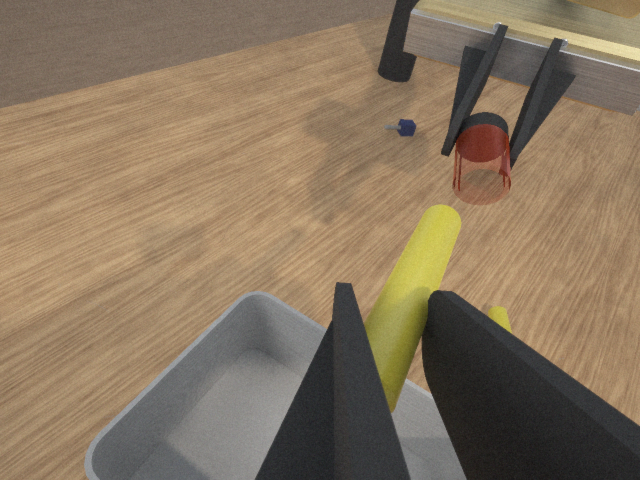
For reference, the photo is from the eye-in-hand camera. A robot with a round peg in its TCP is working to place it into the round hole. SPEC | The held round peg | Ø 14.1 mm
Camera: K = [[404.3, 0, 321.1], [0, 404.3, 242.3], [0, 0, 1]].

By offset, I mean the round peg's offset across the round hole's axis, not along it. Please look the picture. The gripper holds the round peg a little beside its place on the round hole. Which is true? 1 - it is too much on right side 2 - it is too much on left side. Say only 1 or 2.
2
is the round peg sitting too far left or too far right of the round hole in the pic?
too far left
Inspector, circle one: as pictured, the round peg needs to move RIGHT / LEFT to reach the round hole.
Right
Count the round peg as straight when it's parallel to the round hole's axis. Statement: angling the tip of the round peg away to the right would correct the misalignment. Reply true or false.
false
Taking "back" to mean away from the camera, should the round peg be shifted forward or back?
back
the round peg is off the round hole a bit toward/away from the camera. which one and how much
toward, 4 mm
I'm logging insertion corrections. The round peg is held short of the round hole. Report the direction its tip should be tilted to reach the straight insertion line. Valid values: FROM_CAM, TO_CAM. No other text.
TO_CAM
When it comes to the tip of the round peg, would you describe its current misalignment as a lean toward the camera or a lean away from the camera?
Away
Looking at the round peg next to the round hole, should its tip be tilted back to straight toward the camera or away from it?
Its tip should be tilted back toward the camera.
